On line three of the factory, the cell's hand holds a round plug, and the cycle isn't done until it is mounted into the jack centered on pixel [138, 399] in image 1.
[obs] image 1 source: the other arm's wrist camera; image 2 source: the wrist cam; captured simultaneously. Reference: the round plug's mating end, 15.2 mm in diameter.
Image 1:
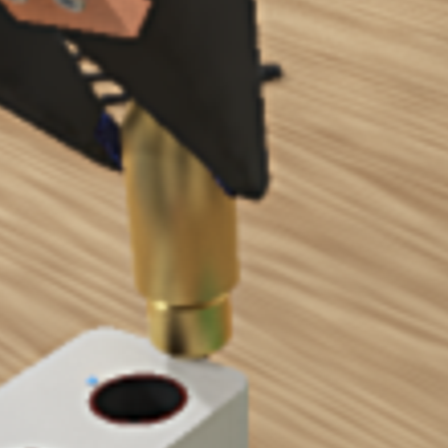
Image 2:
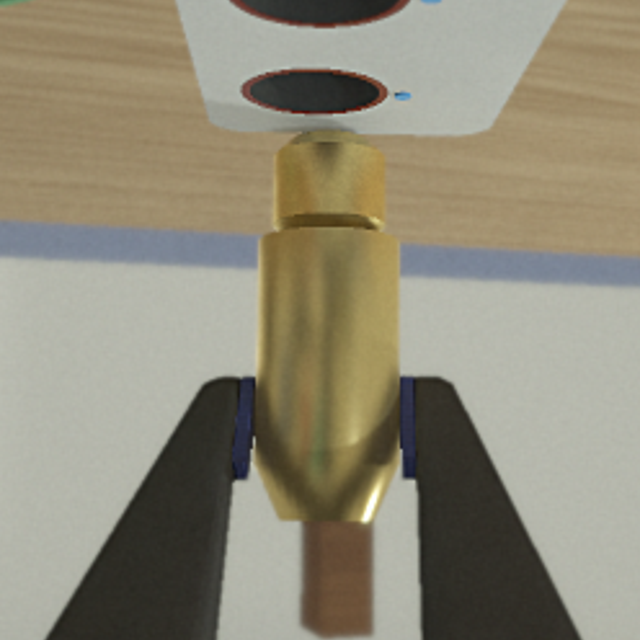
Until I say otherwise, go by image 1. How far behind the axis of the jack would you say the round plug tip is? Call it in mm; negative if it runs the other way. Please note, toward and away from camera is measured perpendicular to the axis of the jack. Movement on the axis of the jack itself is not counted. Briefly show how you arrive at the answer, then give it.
Image 1: tip at (191, 345), jack at (138, 399)
Image 2: tip at (330, 142), jack at (314, 92)
Let g be the gap along the axis, d the offset away from image 1's camera, and s the offset to the right in image 1
s ≈ 10.1 mm
In image 1 it looks 9.1 mm out along the axis: 0.85 g + 0.52 d - 0.01 s = 9.1
In image 2 it looks 2.1 mm across the axis (right is positive): 0.62 d - 0.78 s = 2.1
Solving: g = 1.0 mm, d = 16.1 mm
=> 16.1
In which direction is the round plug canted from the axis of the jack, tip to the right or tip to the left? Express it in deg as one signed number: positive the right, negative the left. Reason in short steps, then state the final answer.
Tip at (191, 345)
30 mm back along its center line: (181, 196)
If it were straight, that would be at (184, 193)
The difference has a component of 3.4 px to the left
At about 5.83 px/mm, that's 3.4 / 5.83 = 0.6 mm
Its back end leans asin(0.6 / 30) = 1° that way, so its tip points to the right
=> 1
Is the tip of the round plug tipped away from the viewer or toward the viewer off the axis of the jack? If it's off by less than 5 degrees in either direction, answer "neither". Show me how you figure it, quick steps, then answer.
If it were straight, the round plug would be seen about 60° from end-on
It's seen about 58° from end-on
Its back end leans 60 - 58 = 2° toward the viewer, so its tip points away from the viewer
=> neither
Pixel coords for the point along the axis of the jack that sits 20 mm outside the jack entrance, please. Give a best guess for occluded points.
(131, 297)
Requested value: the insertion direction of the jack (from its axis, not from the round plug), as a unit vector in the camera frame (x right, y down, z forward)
[0.07, 0.82, 0.57]
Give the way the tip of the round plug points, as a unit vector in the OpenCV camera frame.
[0.09, 0.80, 0.60]
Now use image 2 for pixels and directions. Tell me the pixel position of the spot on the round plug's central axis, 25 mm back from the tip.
(328, 324)
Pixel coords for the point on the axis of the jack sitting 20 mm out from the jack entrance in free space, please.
(313, 257)
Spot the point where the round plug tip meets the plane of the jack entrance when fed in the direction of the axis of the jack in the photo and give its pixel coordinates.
(330, 135)
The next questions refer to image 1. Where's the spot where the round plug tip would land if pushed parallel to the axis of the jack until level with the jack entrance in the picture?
(191, 350)
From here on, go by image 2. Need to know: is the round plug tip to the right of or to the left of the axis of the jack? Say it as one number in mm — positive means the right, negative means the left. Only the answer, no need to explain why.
2.0
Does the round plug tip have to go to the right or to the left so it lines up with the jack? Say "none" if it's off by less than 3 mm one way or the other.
none
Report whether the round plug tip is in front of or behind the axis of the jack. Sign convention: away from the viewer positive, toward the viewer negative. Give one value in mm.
18.8
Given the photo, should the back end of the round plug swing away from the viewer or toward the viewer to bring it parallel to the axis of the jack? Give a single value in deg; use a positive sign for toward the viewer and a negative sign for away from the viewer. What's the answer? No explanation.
-2
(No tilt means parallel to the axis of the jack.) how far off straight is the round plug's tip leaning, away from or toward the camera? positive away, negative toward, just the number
+2°
